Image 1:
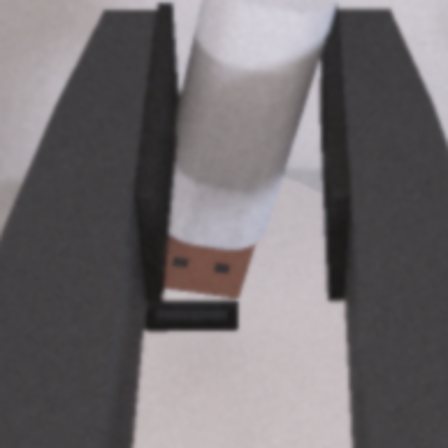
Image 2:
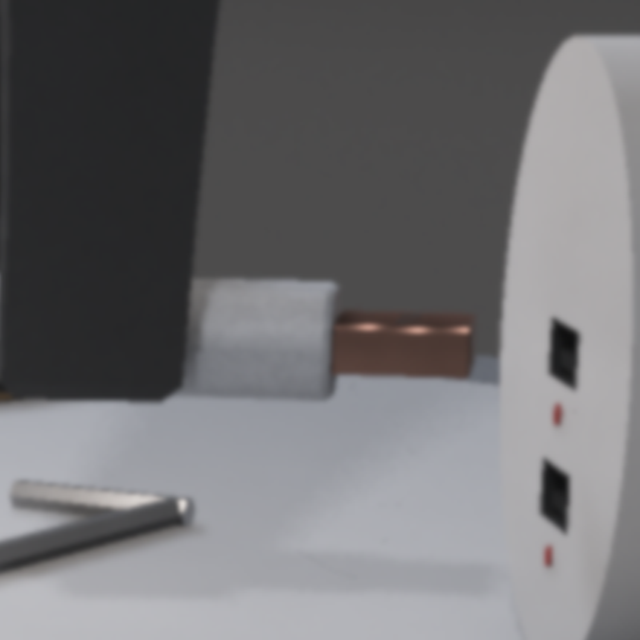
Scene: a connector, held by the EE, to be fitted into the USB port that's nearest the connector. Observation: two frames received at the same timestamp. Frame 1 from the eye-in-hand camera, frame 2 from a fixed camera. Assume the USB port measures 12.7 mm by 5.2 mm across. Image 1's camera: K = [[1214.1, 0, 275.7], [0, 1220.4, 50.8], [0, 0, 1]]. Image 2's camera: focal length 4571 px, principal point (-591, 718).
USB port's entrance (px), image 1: (191, 315)
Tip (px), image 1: (194, 280)
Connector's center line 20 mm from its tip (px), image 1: (223, 172)
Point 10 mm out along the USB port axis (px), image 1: (188, 266)
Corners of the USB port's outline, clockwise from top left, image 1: (145, 300), (239, 300), (238, 331), (142, 331)
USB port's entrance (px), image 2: (563, 353)
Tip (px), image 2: (473, 346)
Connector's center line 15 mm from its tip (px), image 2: (300, 341)
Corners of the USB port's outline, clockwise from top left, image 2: (551, 315), (580, 332), (576, 392), (547, 374)
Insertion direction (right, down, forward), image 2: [1.00, 0.02, -0.04]
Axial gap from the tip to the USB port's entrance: 7.7 mm
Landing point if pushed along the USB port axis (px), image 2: (562, 347)
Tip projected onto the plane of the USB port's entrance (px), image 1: (196, 318)
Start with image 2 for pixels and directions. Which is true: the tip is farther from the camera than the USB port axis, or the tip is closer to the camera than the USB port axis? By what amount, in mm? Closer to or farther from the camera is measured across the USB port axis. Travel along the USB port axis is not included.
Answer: 0.6 mm farther
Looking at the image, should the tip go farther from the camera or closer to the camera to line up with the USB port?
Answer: Closer
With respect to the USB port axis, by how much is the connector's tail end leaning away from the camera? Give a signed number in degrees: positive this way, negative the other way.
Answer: 12
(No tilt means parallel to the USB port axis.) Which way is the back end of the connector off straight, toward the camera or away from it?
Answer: Away from the camera, by 12°.
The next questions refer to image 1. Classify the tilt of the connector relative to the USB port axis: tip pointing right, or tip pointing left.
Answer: Left
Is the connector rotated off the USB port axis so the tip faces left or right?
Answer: Left
